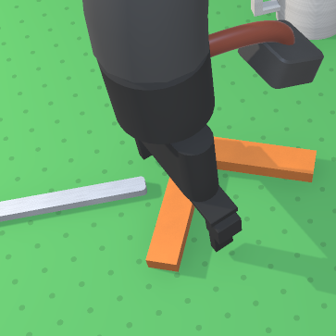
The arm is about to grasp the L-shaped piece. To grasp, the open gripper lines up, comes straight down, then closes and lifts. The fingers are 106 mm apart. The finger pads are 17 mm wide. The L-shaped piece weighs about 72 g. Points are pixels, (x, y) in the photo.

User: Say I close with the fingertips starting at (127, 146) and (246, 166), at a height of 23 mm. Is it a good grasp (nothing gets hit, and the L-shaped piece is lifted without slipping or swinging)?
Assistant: No.
